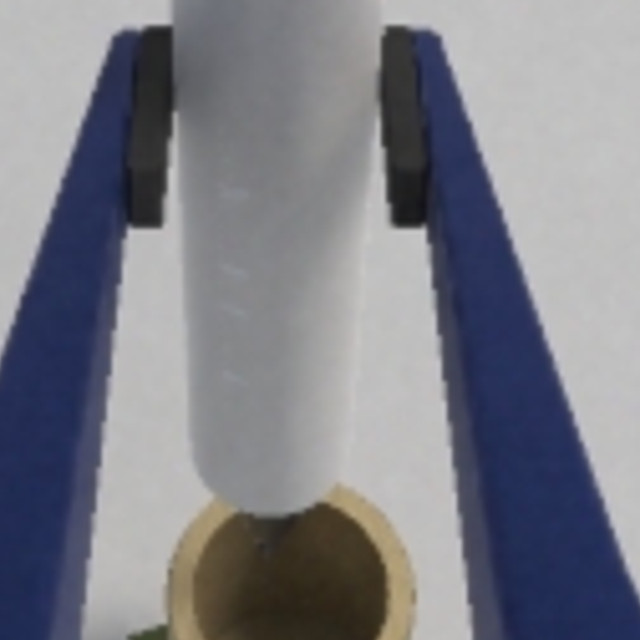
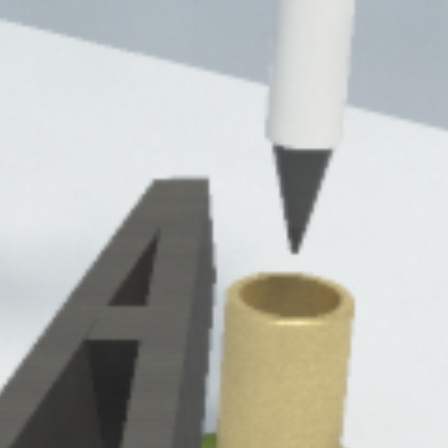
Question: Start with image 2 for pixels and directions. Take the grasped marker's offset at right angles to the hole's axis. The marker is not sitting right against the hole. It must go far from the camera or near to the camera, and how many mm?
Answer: Near to the camera, by 2 mm.
